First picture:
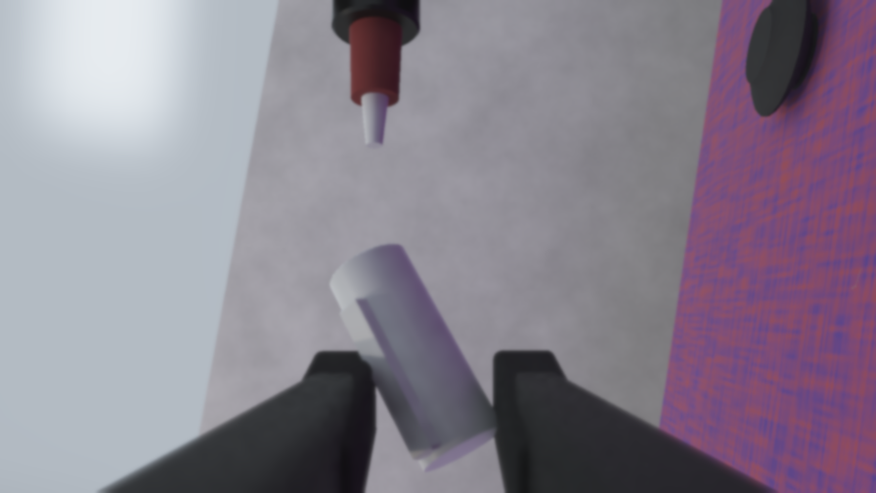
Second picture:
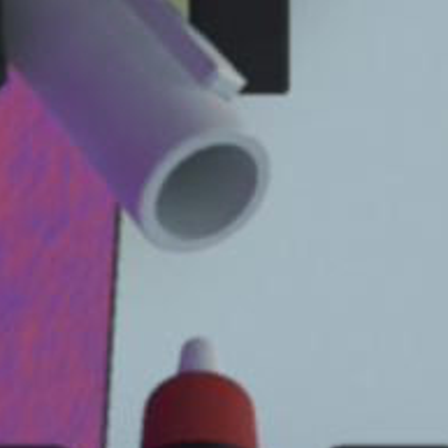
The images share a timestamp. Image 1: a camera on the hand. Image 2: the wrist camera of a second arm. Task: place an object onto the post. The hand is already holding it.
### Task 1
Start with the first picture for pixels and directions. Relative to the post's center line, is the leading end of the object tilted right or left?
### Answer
left

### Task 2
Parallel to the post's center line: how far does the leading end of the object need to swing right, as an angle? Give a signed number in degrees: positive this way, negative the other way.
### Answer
27

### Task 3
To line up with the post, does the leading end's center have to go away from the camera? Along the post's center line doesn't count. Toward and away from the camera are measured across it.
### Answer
yes

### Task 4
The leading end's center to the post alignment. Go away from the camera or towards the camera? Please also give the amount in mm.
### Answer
away, 2.2 mm

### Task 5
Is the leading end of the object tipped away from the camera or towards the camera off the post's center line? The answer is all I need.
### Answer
away

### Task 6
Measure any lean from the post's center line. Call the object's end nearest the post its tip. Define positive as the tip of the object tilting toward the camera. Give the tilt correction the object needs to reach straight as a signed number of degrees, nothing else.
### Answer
12

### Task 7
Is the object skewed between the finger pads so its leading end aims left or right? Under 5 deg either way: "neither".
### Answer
left
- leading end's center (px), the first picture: [367, 266]
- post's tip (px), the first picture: [374, 145]
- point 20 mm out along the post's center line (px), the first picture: [372, 256]
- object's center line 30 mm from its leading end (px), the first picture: [452, 427]
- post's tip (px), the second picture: [198, 352]
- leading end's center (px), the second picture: [207, 192]
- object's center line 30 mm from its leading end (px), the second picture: [69, 29]
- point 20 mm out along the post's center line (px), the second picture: [198, 227]
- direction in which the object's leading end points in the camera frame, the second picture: [0.46, 0.55, -0.70]
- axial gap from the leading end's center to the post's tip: 22.3 mm
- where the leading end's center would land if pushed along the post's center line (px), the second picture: [208, 328]
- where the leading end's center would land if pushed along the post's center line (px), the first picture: [369, 140]

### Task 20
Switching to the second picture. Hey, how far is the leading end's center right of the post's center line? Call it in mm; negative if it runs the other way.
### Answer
0.8

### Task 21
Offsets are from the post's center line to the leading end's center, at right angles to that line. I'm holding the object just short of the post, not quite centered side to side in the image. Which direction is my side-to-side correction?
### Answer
Leftward.
